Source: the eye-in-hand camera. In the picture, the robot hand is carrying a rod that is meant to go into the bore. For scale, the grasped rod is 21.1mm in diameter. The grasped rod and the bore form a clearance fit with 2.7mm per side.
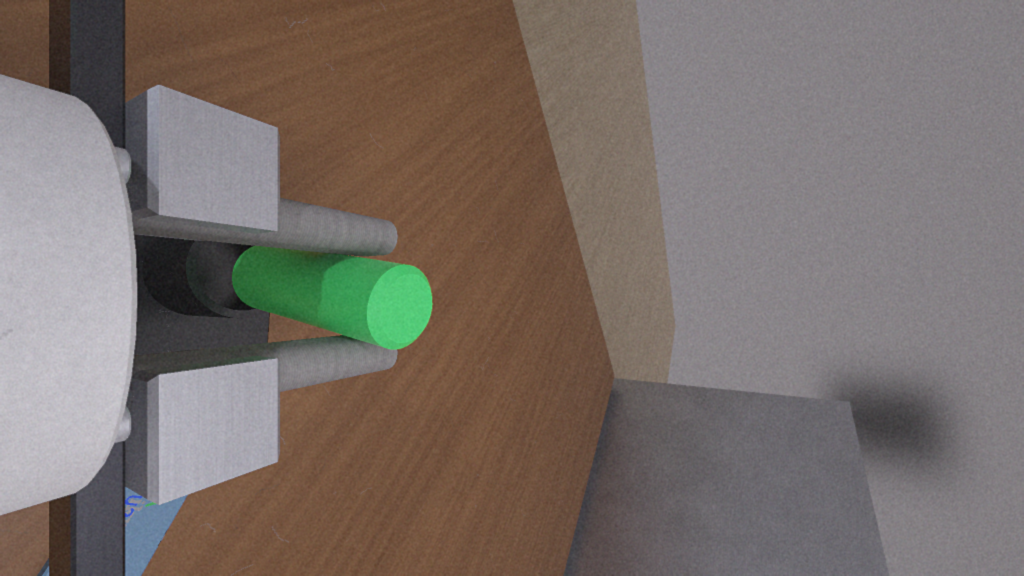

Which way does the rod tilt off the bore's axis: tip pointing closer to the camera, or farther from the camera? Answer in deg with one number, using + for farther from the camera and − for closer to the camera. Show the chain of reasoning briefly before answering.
If it were straight, the rod would be seen about 29° from end-on
It's seen about 29° from end-on
Its rear end leans 29 - 29 = 0°
=> 0
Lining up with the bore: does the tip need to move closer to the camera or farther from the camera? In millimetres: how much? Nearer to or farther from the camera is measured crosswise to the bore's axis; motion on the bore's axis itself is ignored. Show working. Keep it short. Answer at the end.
Tip at x=265, y=275, bore at x=244, y=270
Gap along the axis ≈ 12.2 mm
Pushed straight in, it lands at x=245, y=276
Its miss has a component of 0.3 px farther from the camera
Scale that way ≈ 3.27 px/mm
Offset = 0.3 / 3.27 = 0.1 mm
=> 0.1 mm closer
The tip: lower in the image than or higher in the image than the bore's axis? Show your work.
Tip at x=265, y=275, bore at x=244, y=270
Gap along the axis ≈ 12.2 mm
Pushed straight in, it lands at x=245, y=276
Its miss has a component of 6.2 px down in the image
Scale that way ≈ 3.03 px/mm
Offset = 6.2 / 3.03 = 2.0 mm
=> Lower
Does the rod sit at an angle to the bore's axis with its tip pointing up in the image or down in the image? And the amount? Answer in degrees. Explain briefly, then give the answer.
Tip at x=265, y=275
50 mm back along its center line: x=375, y=301
If it were straight, that would be at x=377, y=271
The difference has a component of 29.4 px down in the image
At about 3.88 px/mm, that's 29.4 / 3.88 = 7.6 mm
Its rear end leans asin(7.6 / 50) = 9° that way, so its tip points up in the image
=> 9 deg up
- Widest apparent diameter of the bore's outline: 88 px
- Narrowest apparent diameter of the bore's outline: 79 px
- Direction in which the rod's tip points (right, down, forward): [-0.87, -0.15, 0.47]
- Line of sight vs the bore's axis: 27 deg
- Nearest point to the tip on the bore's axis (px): x=265, y=269
